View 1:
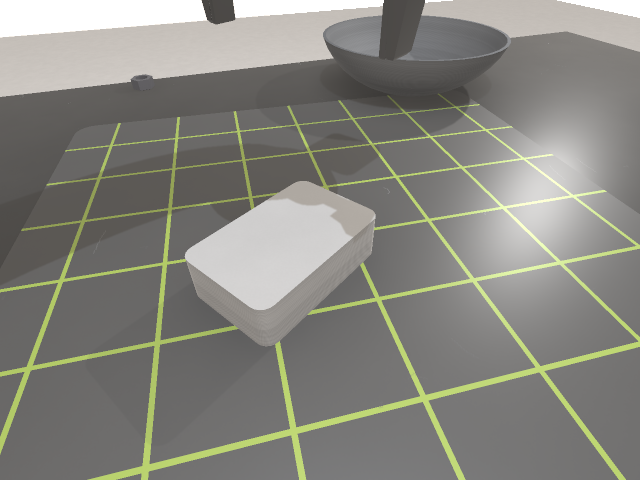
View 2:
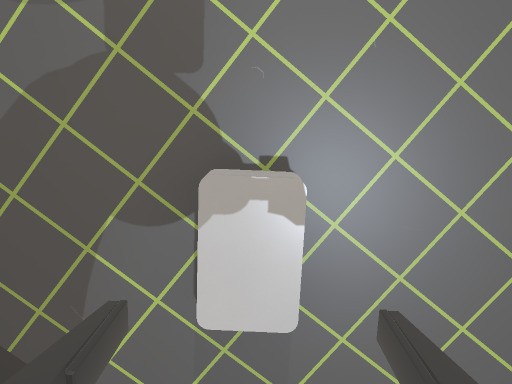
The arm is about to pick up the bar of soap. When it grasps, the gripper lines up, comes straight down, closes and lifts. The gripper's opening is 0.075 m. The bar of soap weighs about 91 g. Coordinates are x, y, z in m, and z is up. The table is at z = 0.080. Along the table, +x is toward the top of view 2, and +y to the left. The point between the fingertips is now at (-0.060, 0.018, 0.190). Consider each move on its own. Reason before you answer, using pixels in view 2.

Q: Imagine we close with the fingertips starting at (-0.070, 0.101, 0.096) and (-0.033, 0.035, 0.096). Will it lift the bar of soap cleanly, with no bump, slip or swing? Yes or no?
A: Open fingertips: (103, 248) and (222, 182)
Their height above the table: 0.016 m
Way in: a finger hits the bar of soap at (226, 192).
Answer: No

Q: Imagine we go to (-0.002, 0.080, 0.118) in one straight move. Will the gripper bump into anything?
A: Path of the gripper's tip: (252, 319) to (119, 122)
Height above the table: 0.110 m to 0.038 m
Nothing is in the way.
Answer: No
